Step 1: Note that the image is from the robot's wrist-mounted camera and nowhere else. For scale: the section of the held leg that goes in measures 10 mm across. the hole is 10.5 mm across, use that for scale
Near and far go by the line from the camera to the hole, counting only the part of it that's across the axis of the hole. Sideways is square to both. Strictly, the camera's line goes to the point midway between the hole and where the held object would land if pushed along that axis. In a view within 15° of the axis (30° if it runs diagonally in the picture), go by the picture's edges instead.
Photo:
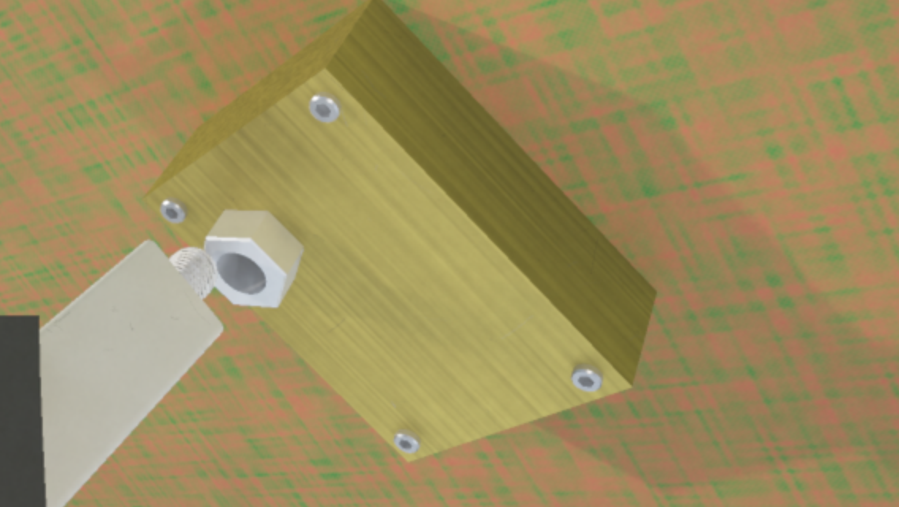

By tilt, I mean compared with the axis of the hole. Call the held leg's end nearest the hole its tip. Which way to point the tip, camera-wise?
Toward the camera.
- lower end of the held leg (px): [194, 270]
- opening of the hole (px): [241, 273]
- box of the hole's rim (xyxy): [216, 252, 266, 294]
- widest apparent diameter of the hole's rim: 55 px
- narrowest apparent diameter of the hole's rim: 35 px
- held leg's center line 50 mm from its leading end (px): [72, 387]
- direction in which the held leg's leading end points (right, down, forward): [0.37, -0.25, 0.90]
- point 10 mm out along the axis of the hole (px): [218, 309]
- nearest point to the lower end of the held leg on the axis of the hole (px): [233, 286]
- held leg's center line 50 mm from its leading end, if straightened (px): [58, 471]
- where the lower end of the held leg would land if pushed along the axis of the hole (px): [203, 257]
